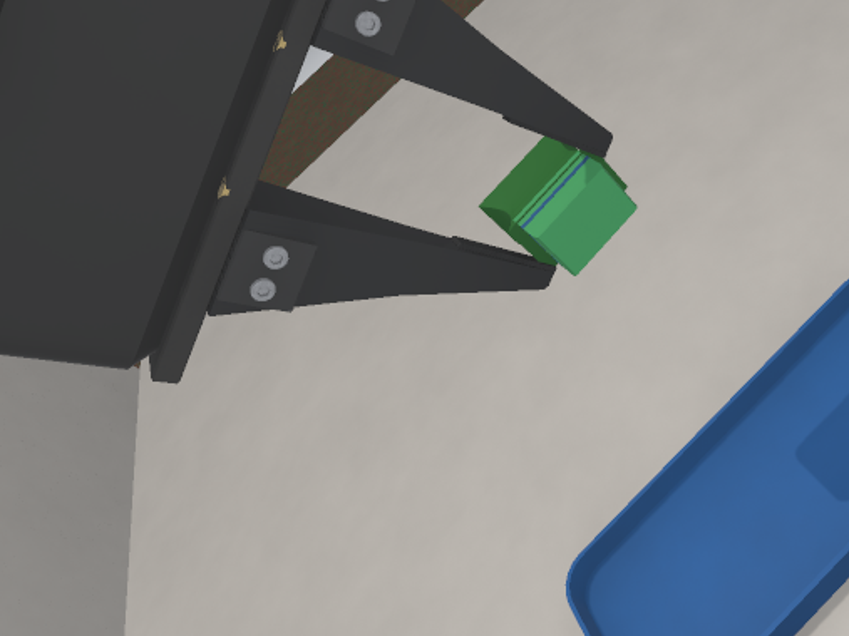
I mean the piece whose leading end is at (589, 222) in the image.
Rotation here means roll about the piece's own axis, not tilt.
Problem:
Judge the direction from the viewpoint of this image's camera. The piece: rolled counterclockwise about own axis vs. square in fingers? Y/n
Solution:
No
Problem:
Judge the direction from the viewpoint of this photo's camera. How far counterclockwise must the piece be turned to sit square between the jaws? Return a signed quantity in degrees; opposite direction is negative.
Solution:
23
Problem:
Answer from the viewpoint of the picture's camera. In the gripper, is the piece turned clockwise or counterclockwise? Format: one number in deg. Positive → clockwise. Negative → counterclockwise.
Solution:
23
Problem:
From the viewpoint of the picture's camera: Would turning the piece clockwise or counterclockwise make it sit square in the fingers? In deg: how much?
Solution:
Counterclockwise, 23°
